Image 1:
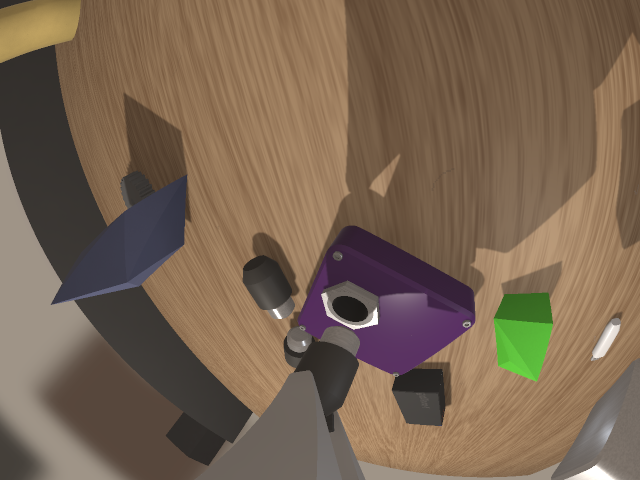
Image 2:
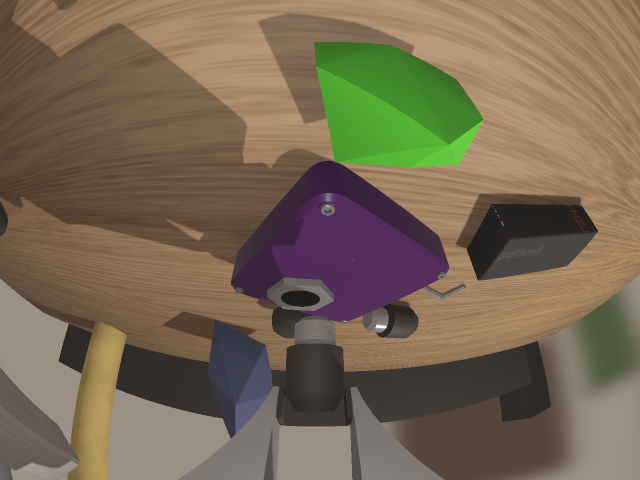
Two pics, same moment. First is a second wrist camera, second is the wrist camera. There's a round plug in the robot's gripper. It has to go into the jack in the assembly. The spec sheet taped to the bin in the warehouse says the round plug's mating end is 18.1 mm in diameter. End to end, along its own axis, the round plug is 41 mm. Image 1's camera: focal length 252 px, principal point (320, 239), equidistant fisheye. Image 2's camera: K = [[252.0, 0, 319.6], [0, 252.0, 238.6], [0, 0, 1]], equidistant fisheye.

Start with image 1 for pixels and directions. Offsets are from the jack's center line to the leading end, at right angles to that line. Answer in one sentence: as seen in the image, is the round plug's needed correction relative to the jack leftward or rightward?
Its needed correction is leftward.
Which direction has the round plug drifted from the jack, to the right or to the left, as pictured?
It has drifted to the right.
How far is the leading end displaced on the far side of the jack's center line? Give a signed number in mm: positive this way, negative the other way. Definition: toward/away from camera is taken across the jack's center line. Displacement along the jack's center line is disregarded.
6.7
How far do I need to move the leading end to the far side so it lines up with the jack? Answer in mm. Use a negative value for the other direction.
-6.7
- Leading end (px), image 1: (343, 334)
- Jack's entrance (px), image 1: (349, 309)
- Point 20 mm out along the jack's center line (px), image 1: (334, 341)
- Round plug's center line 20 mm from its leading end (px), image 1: (327, 368)
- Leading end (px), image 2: (315, 320)
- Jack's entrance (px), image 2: (300, 299)
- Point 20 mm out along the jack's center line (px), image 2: (298, 339)
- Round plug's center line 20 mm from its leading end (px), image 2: (314, 363)
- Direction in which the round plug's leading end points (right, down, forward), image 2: [0.00, -0.79, 0.62]
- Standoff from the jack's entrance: 10.2 mm
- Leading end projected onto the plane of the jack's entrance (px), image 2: (315, 300)
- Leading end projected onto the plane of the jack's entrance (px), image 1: (350, 318)
